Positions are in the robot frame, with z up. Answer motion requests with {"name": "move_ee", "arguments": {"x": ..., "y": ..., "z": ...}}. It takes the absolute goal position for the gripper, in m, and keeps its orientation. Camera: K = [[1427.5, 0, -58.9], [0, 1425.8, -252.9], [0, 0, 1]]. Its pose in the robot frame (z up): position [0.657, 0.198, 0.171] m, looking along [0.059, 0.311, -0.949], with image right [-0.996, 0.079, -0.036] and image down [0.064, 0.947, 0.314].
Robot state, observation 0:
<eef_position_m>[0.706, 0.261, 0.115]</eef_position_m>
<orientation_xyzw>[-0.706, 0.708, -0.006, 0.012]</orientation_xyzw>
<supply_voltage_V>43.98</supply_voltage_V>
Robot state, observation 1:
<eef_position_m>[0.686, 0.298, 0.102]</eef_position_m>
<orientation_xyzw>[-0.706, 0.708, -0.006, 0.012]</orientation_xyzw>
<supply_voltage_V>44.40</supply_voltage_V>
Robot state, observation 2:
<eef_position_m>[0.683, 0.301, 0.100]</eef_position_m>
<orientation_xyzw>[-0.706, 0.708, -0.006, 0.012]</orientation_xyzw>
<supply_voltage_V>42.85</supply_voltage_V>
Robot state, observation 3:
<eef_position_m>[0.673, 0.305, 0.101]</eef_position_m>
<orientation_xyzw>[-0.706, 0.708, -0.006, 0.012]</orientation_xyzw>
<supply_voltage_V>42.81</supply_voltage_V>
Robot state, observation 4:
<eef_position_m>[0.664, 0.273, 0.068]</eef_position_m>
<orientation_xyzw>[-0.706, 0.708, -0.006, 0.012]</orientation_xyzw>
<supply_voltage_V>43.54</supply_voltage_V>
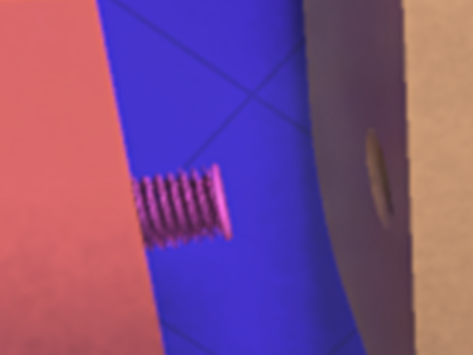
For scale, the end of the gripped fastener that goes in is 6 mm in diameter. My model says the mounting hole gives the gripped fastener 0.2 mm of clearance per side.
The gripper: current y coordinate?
0.273
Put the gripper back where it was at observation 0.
{"name": "move_ee", "arguments": {"x": 0.706, "y": 0.261, "z": 0.115}}
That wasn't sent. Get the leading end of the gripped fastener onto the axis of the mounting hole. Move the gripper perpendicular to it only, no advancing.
{"name": "move_ee", "arguments": {"x": 0.664, "y": 0.273, "z": 0.066}}
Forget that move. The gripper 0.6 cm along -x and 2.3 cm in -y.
{"name": "move_ee", "arguments": {"x": 0.658, "y": 0.250, "z": 0.068}}
